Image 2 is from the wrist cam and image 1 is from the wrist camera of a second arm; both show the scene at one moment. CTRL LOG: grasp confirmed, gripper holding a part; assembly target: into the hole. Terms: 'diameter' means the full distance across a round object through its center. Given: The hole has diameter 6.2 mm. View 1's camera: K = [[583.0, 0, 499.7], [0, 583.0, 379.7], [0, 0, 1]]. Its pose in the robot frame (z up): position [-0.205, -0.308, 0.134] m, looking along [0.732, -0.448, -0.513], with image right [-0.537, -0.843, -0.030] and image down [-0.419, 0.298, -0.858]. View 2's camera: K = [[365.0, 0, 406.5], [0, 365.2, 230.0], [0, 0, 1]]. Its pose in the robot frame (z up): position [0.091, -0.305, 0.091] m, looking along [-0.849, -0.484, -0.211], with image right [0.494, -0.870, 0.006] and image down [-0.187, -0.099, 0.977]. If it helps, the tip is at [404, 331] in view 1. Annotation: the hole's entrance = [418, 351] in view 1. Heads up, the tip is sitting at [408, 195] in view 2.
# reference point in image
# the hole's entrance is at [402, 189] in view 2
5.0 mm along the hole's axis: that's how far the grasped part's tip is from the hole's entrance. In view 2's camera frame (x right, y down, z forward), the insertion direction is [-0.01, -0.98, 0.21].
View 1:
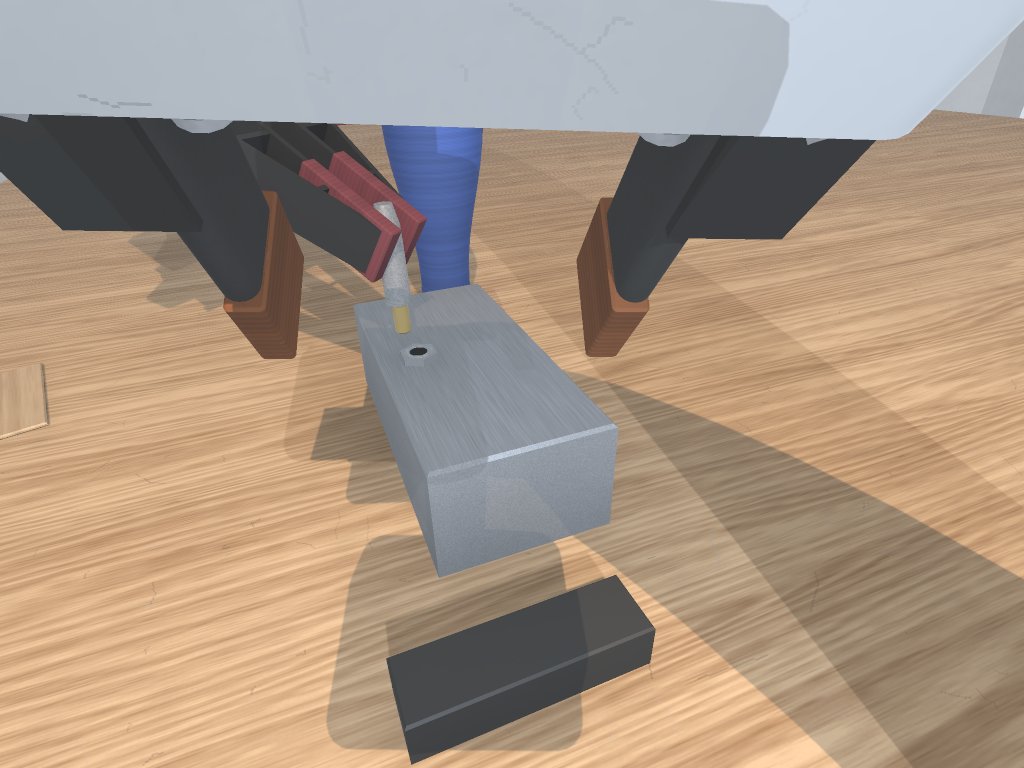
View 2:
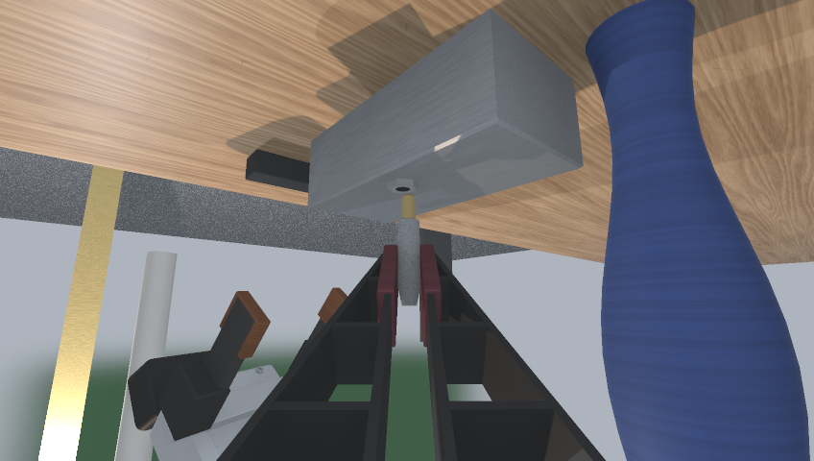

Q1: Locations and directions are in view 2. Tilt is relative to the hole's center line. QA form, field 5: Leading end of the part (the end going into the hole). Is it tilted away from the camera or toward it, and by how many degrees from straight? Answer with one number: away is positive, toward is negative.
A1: 3°

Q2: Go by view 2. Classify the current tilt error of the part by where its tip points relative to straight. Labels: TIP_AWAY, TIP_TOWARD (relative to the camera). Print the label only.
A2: TIP_AWAY

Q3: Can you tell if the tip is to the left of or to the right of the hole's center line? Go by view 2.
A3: right

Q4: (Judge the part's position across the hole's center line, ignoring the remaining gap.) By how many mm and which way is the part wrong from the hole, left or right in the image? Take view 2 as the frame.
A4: 2.3 mm right

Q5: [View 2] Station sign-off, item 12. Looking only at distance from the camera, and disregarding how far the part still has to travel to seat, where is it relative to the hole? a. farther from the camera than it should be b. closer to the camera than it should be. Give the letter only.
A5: b

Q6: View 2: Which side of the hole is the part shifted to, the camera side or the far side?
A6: The camera side, 7.0 mm.
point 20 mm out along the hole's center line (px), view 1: [412, 297]
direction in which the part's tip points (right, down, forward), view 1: [0.07, 0.87, 0.49]
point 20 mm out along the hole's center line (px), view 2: [403, 235]
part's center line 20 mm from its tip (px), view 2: [408, 243]
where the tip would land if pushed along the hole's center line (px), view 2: [408, 183]
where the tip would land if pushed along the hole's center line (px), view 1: [405, 344]

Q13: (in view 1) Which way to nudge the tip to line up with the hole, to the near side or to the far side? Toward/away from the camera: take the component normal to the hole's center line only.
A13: near side

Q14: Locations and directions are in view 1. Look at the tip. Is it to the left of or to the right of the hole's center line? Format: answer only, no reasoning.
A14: left
